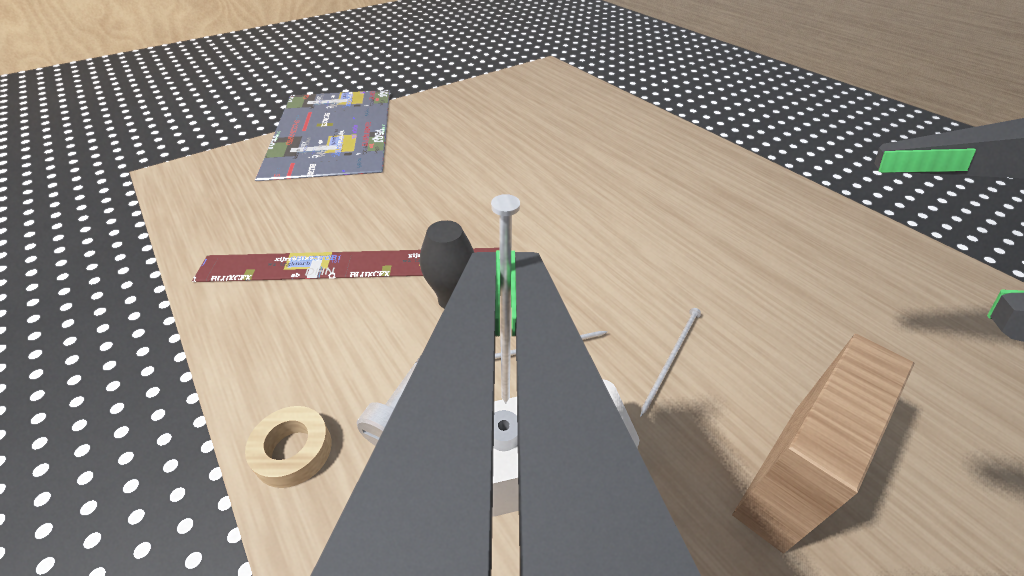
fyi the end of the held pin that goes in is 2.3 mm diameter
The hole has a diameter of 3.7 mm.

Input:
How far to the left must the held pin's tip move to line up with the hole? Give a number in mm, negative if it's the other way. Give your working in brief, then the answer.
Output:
Tip at (505, 403), hole at (503, 425)
Gap along the axis ≈ 22.8 mm
Pushed straight in, it lands at (505, 445)
Its miss has a component of 1.9 px to the right
Scale that way ≈ 3.32 px/mm
Offset = 1.9 / 3.32 = 0.6 mm
=> 0.6
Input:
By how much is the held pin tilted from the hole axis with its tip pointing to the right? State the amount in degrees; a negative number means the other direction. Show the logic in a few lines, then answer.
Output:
Tip at (505, 403)
50 mm back along its center line: (505, 262)
If it were straight, that would be at (505, 262)
The difference has a component of 0.0 px to the right
At about 5.19 px/mm, that's 0.0 / 5.19 = 0.0 mm
Its back end leans asin(0.0 / 50) = 0° that way
=> 0
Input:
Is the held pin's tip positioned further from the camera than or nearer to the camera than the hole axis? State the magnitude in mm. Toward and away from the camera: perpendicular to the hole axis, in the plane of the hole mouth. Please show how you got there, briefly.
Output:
Tip at (505, 403), hole at (503, 425)
Gap along the axis ≈ 22.8 mm
Pushed straight in, it lands at (505, 445)
Its miss has a component of 19.9 px nearer to the camera
Scale that way ≈ 3.05 px/mm
Offset = 19.9 / 3.05 = 6.5 mm
=> 6.5 mm nearer
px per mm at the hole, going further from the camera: 3.0
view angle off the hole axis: 29 degrees
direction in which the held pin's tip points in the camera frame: [0.00, 0.71, 0.70]
